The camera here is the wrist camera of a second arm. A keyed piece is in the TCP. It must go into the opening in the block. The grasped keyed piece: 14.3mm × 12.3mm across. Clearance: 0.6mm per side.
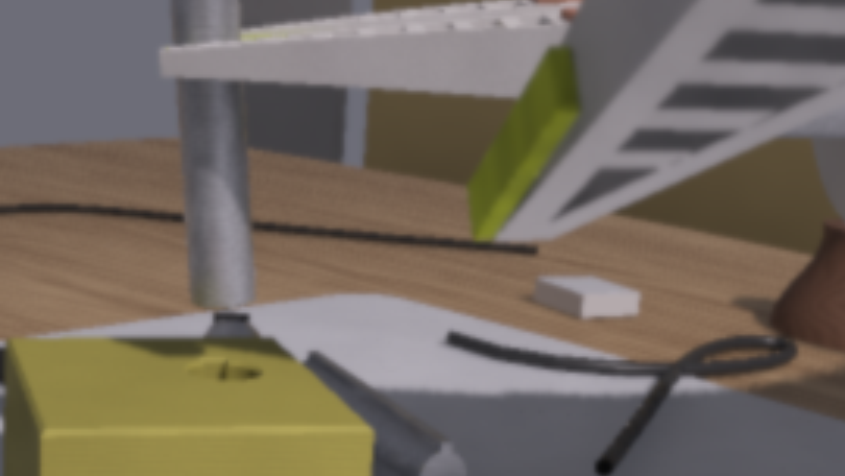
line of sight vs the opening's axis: 76°
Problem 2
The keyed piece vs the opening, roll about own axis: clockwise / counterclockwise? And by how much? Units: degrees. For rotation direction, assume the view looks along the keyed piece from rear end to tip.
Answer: clockwise, 18°
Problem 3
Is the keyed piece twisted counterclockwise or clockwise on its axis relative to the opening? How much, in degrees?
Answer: clockwise, 18°
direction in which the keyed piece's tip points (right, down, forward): [0.08, 0.94, 0.33]
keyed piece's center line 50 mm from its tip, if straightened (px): [236, 32]
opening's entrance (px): [223, 370]
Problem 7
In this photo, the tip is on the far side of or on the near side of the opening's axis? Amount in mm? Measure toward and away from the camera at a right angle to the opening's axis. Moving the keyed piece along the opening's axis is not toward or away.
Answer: Can't tell exactly from this view: somewhere between 6.0 mm to the near side and 5.0 mm to the far side. I'd look again from closer, or from another side.
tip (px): [223, 300]
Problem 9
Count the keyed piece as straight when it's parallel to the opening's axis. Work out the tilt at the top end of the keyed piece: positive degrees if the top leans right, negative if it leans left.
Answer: -6°
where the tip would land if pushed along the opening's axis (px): [219, 366]
